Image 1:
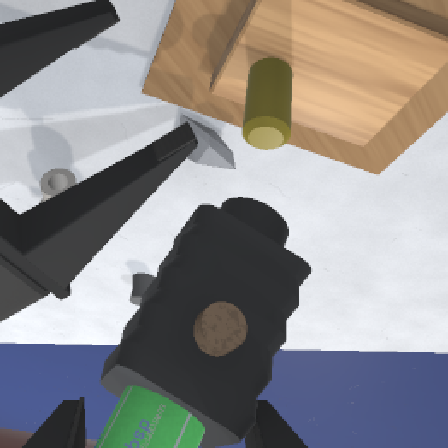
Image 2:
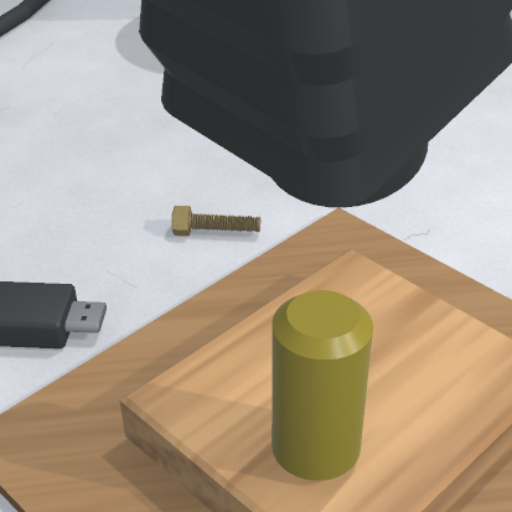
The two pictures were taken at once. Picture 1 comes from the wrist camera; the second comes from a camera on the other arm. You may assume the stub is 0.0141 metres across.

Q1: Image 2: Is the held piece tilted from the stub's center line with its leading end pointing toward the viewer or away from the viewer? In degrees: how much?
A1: away, 16°
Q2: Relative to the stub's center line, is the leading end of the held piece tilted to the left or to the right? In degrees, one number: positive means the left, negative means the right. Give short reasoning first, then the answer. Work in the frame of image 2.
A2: Leading end at (344, 146)
10 mm back along its center line: (338, 80)
If it were straight, that would be at (350, 65)
The difference has a component of 10.9 px to the left
At about 9.3 px/mm, that's 10.9 / 9.3 = 1.2 mm
Its rear end leans asin(1.2 / 10) = 7° that way, so its leading end points to the right
=> -7
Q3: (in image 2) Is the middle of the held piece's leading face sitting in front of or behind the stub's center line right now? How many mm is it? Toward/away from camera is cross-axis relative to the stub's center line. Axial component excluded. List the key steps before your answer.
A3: Image 2: leading end at (344, 146), stub at (323, 313)
Image 1: leading end at (254, 221), stub at (265, 138)
Let g be the gap along the axis, d the offset away from image 2's camera, and s the offset to the right in image 2
s ≈ 1.5 mm
In image 2 it looks 19.5 mm out along the axis: 0.75 g + 0.66 d - 0.01 s = 19.5
In image 1 it looks -1.4 mm across the axis (right is positive): 0.96 d + 0.29 s = -1.4
Solving: g = 27.7 mm, d = -1.9 mm
=> in front, 1.9 mm
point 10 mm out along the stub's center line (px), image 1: (263, 164)
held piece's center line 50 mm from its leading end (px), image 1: (169, 399)
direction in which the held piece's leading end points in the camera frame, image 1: [0.44, -0.70, 0.56]
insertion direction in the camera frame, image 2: [0.00, 0.76, 0.65]
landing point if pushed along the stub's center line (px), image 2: (333, 323)
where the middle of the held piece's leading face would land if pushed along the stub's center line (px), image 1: (260, 142)
